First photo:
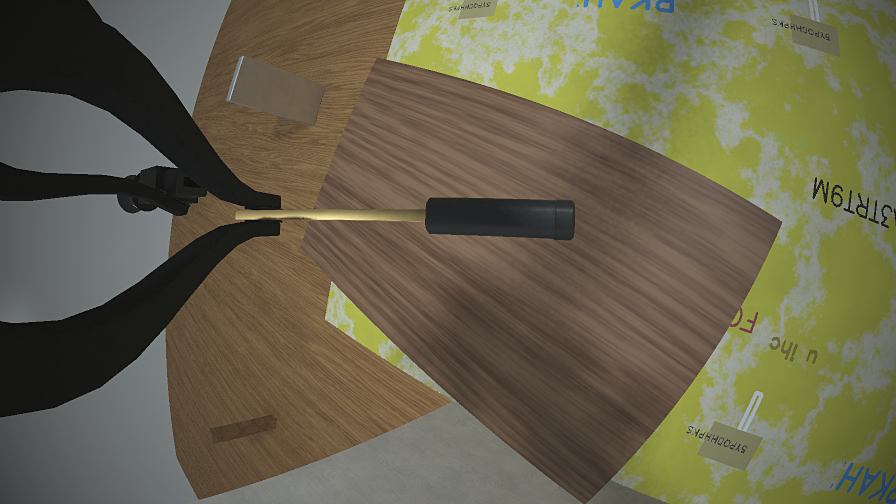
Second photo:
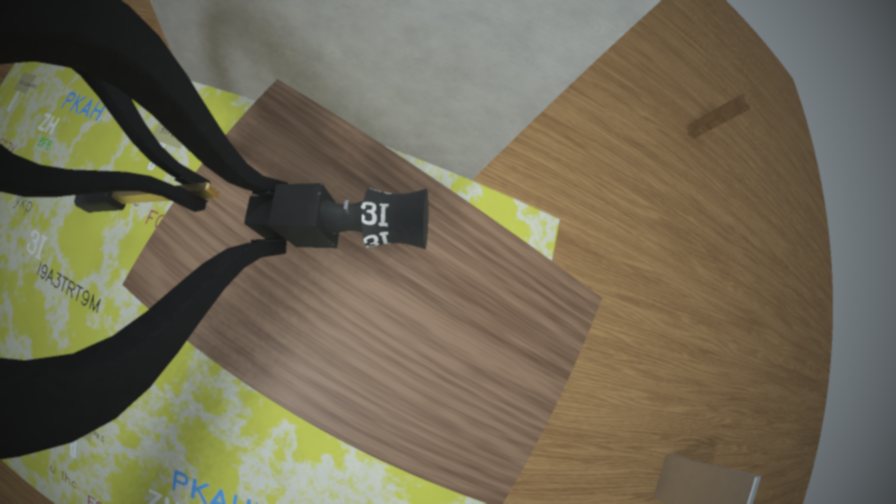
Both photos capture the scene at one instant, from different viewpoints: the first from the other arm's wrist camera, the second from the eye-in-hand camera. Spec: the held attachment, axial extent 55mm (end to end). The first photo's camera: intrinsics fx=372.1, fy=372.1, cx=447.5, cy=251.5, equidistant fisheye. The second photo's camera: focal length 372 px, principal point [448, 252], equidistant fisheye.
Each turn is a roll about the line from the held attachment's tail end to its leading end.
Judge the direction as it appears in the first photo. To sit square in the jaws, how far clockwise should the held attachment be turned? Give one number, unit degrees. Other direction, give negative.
20

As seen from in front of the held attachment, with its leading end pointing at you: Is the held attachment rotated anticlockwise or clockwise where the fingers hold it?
anticlockwise

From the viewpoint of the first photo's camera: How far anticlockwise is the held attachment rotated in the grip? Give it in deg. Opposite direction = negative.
20
